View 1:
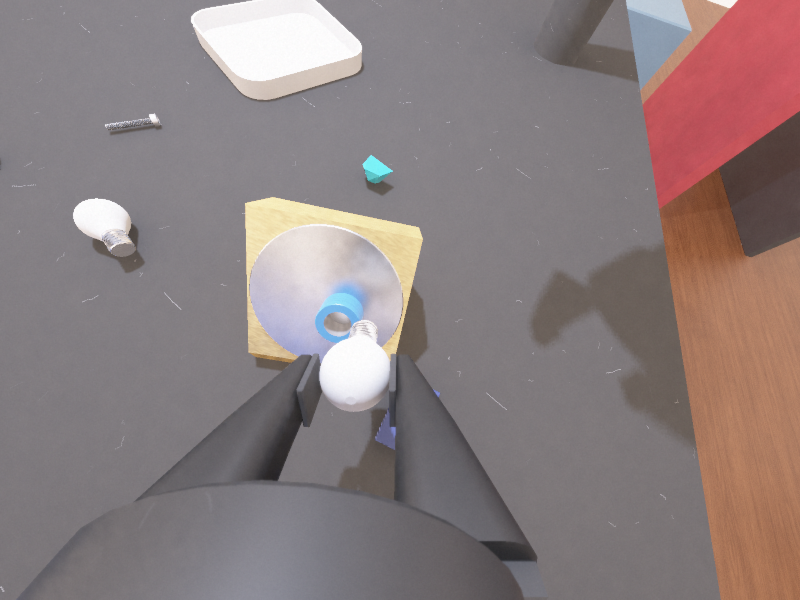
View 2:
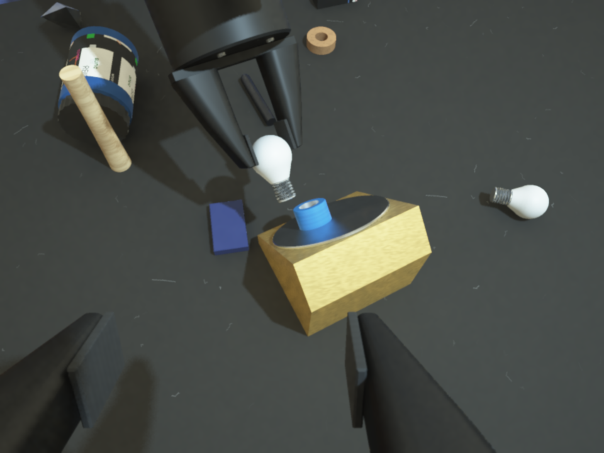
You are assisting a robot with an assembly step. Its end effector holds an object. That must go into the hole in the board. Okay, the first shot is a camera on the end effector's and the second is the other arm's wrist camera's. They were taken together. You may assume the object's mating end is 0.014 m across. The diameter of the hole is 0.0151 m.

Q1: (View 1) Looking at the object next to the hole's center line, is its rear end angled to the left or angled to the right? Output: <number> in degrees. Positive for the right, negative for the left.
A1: 1

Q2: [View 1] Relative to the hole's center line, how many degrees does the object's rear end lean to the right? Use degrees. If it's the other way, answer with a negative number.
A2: 1

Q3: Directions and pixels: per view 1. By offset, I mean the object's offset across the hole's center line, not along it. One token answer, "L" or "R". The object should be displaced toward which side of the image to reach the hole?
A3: L

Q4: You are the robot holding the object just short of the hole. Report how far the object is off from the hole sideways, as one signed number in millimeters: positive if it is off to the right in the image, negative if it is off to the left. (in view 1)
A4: +14.4 mm

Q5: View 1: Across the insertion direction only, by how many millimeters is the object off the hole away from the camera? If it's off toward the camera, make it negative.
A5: -8.0 mm

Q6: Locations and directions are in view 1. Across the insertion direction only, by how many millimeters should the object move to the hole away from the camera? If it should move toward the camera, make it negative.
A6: +8.0 mm

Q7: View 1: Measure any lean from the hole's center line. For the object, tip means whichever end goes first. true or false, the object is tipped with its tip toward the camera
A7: true

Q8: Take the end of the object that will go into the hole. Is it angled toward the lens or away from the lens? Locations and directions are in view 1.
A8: Toward the lens

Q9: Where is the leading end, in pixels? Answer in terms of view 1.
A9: [364, 331]

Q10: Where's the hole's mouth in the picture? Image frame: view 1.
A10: [337, 324]

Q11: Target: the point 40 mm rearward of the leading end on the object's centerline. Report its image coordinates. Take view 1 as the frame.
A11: [352, 389]

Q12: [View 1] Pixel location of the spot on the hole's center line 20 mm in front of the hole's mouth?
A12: [329, 345]

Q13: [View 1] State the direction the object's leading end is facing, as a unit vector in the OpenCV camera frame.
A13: [0.00, -0.46, 0.89]

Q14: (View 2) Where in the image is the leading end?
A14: [287, 198]

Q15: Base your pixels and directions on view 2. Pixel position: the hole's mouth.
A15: [308, 204]

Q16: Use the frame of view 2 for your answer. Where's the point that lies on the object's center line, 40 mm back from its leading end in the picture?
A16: [265, 144]

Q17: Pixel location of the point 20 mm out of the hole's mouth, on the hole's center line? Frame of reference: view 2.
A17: [299, 178]

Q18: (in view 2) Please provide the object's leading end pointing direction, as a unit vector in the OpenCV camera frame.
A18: [0.35, 0.90, 0.25]

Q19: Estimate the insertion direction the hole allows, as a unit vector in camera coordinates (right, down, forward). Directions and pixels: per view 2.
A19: [0.33, 0.90, 0.28]

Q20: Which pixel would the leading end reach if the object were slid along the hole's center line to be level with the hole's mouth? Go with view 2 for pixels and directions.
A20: [292, 214]

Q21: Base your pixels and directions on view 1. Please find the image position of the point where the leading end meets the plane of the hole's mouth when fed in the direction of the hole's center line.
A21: [367, 319]

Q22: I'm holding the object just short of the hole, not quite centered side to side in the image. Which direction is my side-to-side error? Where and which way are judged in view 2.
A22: Leftward.

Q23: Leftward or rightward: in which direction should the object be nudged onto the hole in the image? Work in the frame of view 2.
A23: Rightward

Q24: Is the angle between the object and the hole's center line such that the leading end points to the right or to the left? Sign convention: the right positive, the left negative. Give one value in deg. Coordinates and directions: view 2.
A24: 1
